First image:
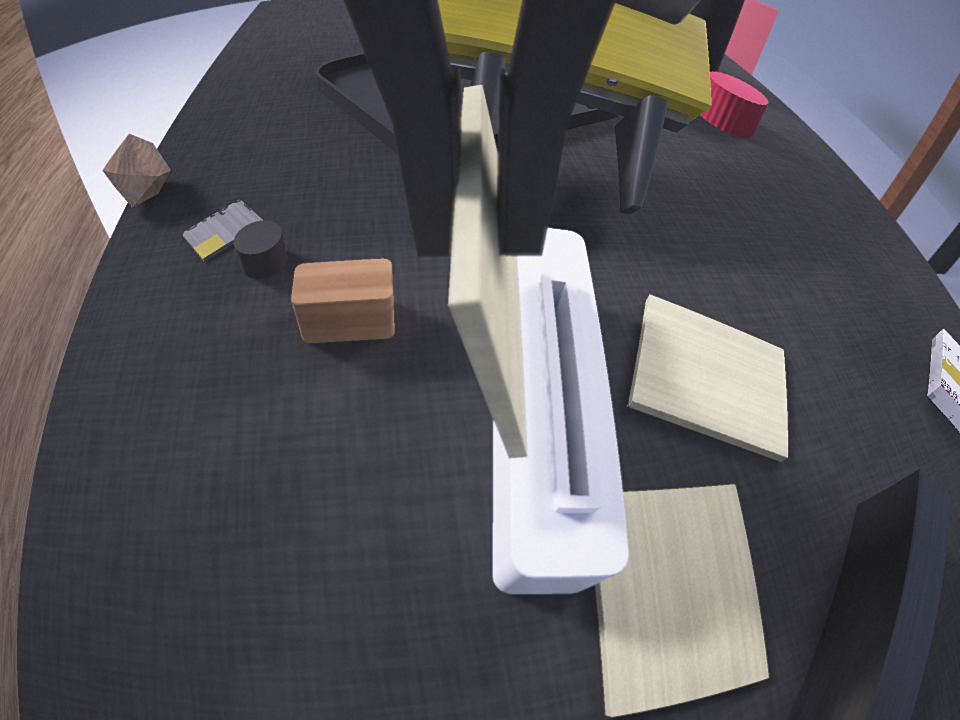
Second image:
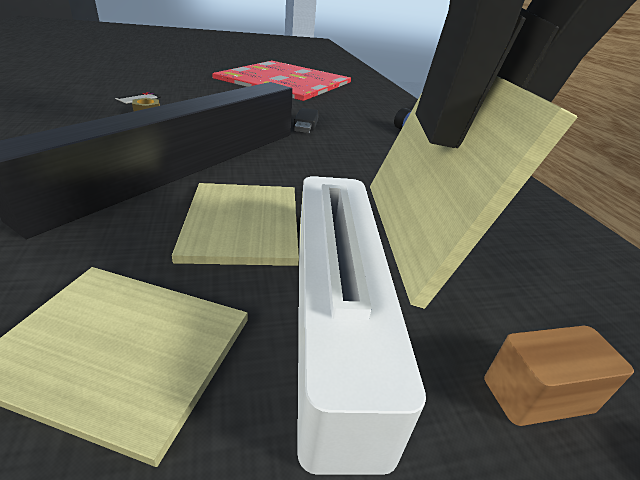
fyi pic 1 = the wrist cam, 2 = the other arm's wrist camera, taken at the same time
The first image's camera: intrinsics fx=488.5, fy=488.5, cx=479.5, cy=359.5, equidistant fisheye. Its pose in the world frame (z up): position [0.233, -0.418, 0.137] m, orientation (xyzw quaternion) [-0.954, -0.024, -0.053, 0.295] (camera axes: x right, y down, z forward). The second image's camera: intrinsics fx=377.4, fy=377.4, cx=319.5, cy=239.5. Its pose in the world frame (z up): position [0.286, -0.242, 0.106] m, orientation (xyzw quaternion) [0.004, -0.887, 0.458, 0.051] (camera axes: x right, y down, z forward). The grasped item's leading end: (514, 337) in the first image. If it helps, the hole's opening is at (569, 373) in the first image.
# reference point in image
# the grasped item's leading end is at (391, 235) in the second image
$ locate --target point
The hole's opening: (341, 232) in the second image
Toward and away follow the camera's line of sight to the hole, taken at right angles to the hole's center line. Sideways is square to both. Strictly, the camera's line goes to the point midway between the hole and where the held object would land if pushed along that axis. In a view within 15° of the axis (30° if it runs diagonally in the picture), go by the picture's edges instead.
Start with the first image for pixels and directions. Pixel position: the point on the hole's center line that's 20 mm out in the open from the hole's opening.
(591, 326)
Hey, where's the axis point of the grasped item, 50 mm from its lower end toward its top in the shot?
(473, 176)
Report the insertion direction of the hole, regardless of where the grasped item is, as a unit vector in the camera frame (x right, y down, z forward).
[-0.11, 0.56, 0.82]
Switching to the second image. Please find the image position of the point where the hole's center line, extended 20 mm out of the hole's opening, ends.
(349, 180)
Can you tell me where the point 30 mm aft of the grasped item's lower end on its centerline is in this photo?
(442, 154)
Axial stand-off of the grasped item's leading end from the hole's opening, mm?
5 mm
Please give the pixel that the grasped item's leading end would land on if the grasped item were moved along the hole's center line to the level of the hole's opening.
(388, 246)
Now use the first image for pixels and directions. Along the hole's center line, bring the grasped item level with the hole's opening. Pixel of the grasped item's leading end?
(510, 348)
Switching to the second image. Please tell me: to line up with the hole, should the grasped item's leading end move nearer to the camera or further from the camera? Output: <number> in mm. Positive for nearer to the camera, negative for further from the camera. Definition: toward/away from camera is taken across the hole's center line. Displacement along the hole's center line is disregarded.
-3
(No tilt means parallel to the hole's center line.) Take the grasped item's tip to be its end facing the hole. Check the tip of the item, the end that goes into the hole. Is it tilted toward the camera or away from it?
Toward the camera
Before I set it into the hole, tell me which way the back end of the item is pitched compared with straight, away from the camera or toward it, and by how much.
Away from the camera by 5°
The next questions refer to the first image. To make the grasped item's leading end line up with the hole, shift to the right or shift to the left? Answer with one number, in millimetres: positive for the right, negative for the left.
17
